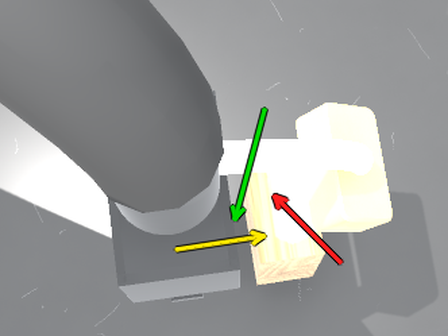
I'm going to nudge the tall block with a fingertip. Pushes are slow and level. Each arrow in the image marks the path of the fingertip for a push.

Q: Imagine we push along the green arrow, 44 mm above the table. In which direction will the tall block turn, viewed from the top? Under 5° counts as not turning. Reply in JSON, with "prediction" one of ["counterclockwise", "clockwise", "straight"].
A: {"prediction": "counterclockwise"}
